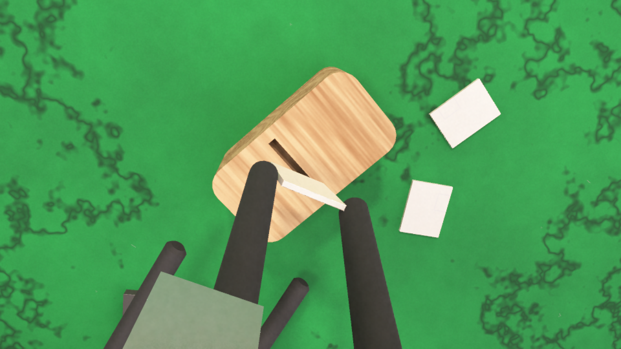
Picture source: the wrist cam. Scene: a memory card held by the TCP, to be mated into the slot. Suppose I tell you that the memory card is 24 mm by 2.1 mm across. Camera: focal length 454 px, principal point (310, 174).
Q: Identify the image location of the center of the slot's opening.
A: (290, 161)

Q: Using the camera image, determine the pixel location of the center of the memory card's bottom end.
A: (296, 174)

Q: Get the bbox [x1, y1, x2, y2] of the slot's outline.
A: [268, 138, 311, 184]

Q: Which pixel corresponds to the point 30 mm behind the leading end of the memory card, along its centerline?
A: (313, 194)

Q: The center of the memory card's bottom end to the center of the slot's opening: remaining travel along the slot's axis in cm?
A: Hard to tell from nearly end-on: about 1.1 to 3.3 cm. A look from the side would settle it.

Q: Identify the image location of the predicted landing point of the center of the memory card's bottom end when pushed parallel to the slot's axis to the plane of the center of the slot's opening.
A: (294, 157)

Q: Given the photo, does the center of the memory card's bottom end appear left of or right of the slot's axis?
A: Right

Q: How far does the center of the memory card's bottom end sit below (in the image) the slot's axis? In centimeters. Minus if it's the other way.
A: -0.2

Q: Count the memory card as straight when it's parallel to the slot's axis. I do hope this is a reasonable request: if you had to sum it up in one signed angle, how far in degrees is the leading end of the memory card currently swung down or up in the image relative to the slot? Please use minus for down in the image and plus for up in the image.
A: -3.2°

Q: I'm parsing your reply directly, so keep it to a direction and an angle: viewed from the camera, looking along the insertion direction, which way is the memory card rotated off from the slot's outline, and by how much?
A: counterclockwise 24.1°

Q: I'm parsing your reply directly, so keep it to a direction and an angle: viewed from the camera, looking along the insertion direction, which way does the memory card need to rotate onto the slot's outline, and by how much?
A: clockwise 24.1°

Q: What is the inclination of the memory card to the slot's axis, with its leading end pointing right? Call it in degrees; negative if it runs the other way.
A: -9.3

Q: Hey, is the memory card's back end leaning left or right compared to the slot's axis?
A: Right

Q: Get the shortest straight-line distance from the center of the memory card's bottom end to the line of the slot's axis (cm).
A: 0.3 cm
